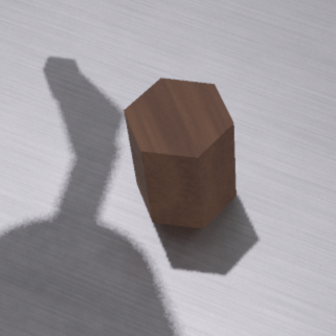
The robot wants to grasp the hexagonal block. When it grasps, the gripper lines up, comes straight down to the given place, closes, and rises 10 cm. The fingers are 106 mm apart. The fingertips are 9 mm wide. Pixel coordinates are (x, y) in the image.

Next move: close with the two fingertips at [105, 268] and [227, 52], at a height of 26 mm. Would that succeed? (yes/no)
yes
